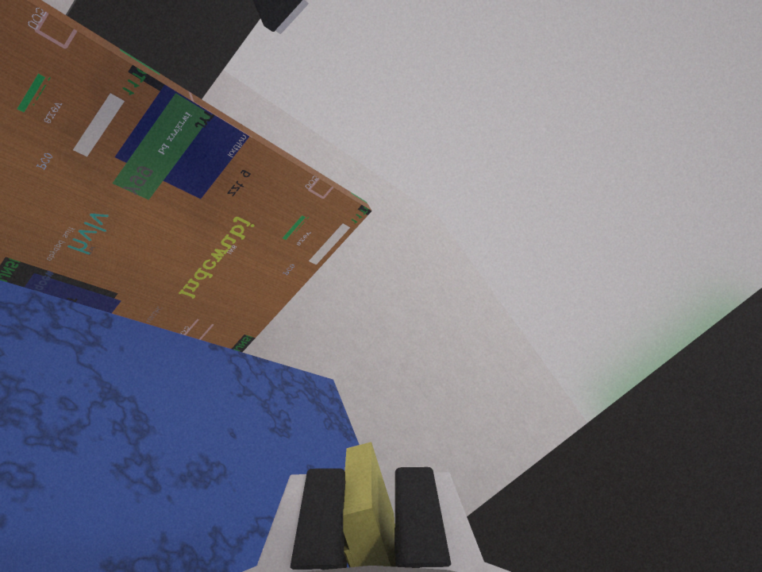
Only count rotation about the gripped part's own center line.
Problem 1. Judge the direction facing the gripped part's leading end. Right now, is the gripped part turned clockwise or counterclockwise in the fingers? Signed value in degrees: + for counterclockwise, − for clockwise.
-15
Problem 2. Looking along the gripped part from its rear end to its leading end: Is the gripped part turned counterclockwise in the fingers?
Yes
